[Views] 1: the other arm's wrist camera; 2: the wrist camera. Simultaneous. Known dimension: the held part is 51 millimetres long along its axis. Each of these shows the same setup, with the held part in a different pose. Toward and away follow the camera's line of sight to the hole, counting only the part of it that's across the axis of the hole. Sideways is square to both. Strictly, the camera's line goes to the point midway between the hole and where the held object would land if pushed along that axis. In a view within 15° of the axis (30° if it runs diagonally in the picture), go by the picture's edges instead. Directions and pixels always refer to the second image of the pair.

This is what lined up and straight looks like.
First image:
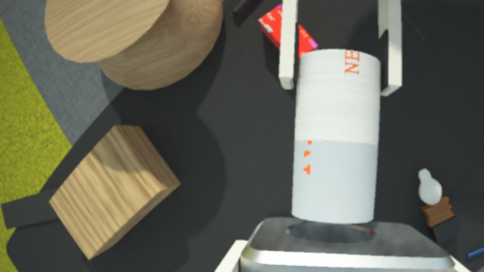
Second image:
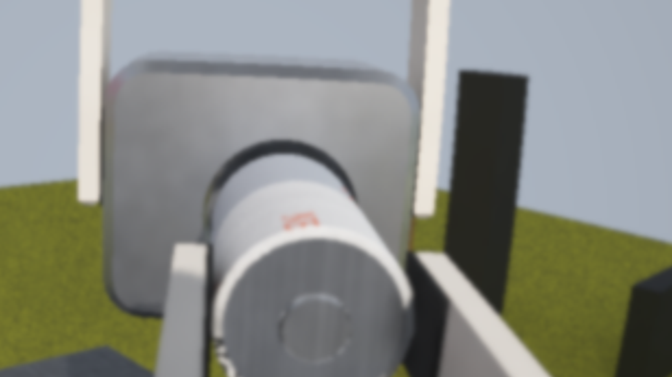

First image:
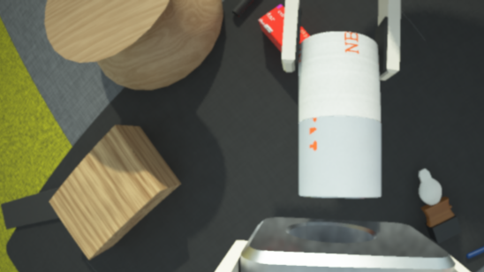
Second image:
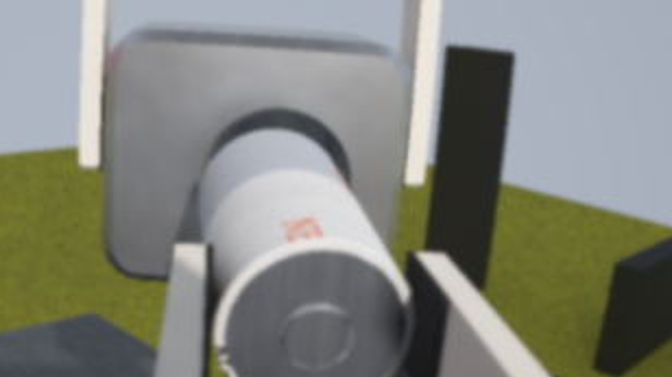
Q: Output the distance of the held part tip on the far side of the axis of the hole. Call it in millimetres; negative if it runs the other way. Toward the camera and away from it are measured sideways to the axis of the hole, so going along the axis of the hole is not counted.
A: -0.9

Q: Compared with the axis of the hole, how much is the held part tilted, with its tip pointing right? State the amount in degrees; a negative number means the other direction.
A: 0

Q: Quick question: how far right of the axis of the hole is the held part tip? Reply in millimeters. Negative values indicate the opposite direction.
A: -1.9

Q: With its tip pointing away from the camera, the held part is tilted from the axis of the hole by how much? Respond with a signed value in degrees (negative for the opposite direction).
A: -5
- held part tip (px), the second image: (270, 197)
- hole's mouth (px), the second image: (276, 183)
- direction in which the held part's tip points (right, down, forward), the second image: [-0.04, -0.37, 0.93]
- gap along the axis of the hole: 11.4 mm

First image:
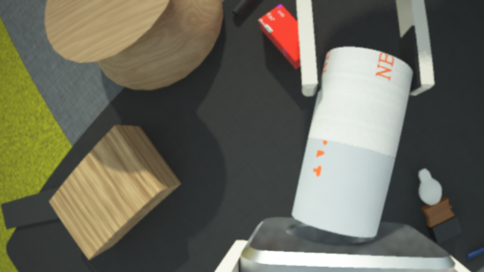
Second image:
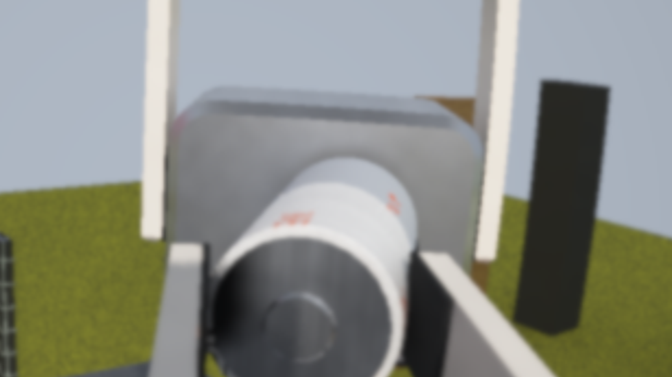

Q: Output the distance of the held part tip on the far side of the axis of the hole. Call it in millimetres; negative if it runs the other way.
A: -7.1

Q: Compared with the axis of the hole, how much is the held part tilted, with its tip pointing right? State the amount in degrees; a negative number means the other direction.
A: +9

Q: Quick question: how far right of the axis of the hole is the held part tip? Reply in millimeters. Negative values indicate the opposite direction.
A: +1.9

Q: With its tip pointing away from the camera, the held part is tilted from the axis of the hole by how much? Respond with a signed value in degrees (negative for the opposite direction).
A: +2
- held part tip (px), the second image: (346, 227)
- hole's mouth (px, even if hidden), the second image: (341, 259)
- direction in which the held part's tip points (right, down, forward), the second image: [0.28, -0.24, 0.93]
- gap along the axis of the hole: 3.7 mm

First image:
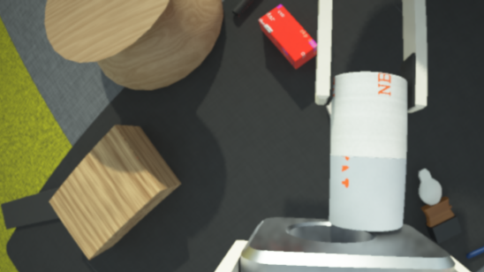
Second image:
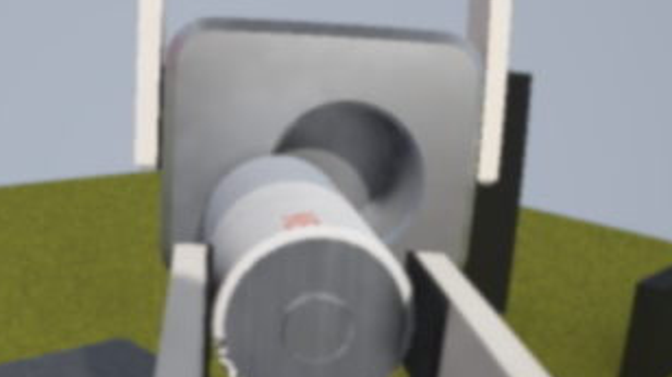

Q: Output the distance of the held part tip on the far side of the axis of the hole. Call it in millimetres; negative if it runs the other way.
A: +1.3

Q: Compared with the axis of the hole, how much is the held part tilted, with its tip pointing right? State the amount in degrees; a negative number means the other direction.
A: -2

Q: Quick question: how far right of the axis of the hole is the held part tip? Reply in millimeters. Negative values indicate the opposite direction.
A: -15.3
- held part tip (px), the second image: (275, 225)
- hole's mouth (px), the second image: (346, 180)
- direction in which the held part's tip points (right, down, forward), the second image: [-0.02, -0.25, 0.97]
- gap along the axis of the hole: 1.4 mm

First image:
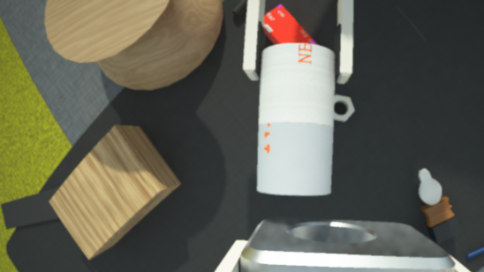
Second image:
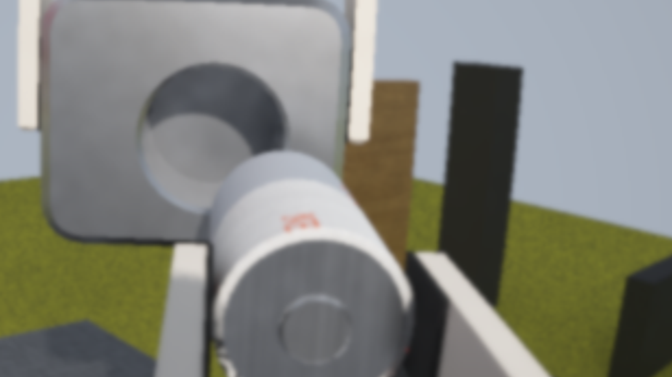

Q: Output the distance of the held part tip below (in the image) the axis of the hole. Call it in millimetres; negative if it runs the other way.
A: +13.1

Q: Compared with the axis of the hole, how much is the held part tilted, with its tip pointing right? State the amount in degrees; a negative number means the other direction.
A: 0

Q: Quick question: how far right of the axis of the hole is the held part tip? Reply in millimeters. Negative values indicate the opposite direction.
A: +12.5

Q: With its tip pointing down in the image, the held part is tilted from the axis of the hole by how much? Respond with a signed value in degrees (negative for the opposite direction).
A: -1
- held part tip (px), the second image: (281, 220)
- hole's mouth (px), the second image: (213, 139)
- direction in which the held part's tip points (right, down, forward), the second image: [0.01, -0.27, 0.96]
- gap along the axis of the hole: 10.8 mm
